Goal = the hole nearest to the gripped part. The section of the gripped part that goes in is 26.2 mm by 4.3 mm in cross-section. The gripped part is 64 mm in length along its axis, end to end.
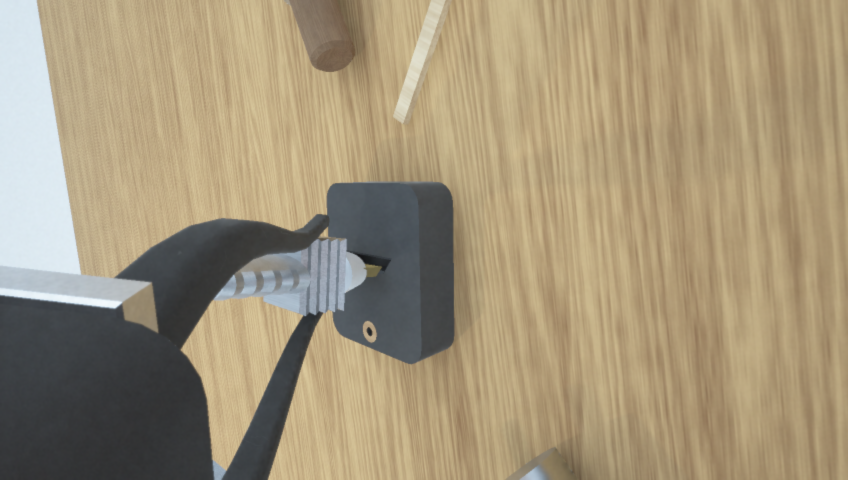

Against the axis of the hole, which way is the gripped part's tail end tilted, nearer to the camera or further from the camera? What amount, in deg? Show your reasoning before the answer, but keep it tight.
If it were straight, the gripped part would be seen about 54° from end-on
It's seen about 52° from end-on
Its tail end leans 54 - 52 = 2° nearer to the camera, so its tip points further from the camera
Answer: nearer, 2°

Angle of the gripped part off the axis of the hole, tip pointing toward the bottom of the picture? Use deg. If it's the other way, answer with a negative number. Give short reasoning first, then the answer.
Tip at (362, 268)
50 mm back along its center line: (243, 275)
If it were straight, that would be at (243, 293)
The difference has a component of 17.6 px toward the top of the picture
At about 2.98 px/mm, that's 17.6 / 2.98 = 5.9 mm
Its tail end leans asin(5.9 / 50) = 7° that way, so its tip points toward the bottom of the picture
Answer: +7

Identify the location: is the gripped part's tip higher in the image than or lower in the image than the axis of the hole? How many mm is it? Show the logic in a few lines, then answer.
Tip at (362, 268), hole at (366, 262)
Gap along the axis ≈ 2.6 mm
Pushed straight in, it lands at (367, 267)
Its miss has a component of 5.2 px toward the bottom of the picture
Scale that way ≈ 2.38 px/mm
Offset = 5.2 / 2.38 = 2.2 mm
Answer: lower, 2.2 mm

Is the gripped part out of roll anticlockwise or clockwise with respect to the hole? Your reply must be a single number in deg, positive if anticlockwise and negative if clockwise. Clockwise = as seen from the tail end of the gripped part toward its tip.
+2
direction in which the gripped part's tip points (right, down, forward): [0.69, 0.00, 0.72]
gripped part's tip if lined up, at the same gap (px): (362, 263)
